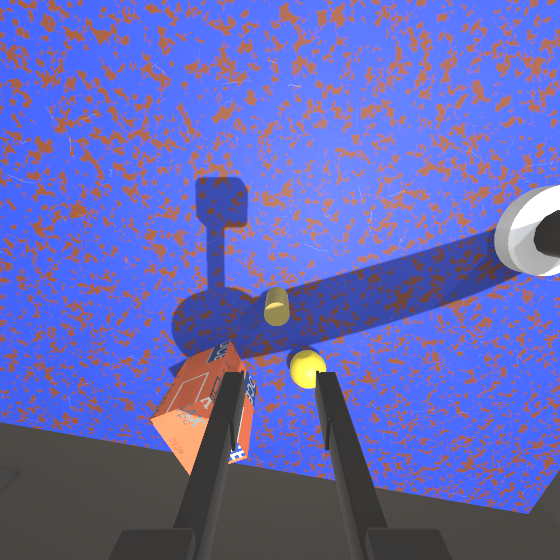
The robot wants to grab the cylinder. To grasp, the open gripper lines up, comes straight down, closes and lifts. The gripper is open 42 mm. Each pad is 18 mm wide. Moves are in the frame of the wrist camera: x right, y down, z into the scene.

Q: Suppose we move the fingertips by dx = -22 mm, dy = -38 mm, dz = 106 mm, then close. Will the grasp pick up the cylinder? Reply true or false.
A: false
